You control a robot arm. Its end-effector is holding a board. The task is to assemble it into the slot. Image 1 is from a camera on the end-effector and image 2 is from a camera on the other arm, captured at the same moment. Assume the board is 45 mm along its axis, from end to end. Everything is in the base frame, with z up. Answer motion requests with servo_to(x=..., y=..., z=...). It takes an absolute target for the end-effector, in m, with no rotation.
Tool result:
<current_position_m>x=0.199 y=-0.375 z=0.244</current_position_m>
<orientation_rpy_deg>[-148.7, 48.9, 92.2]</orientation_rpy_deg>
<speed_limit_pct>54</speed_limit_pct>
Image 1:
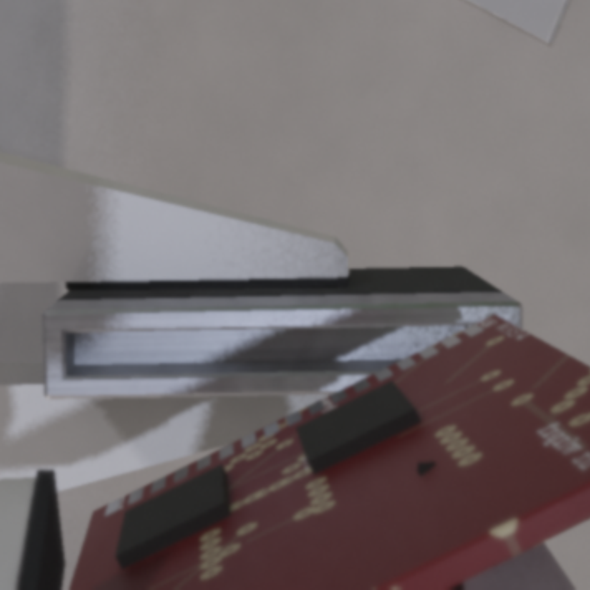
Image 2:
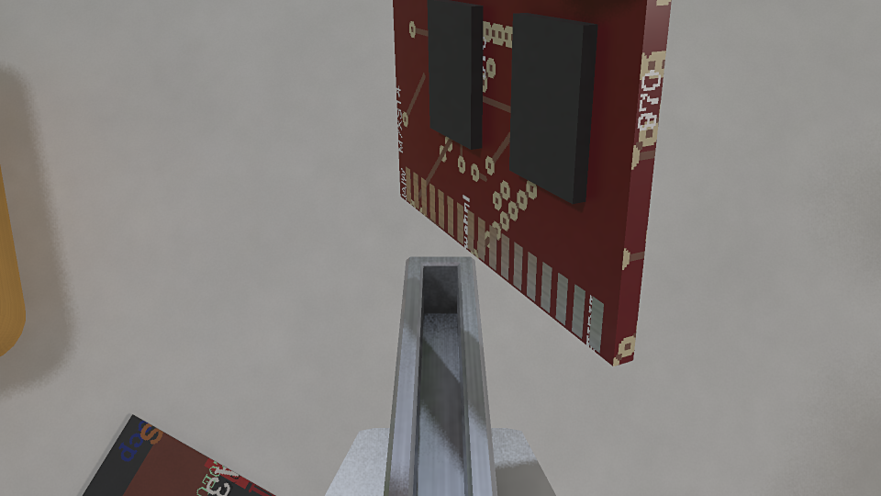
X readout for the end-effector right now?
0.199 m

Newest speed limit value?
54%
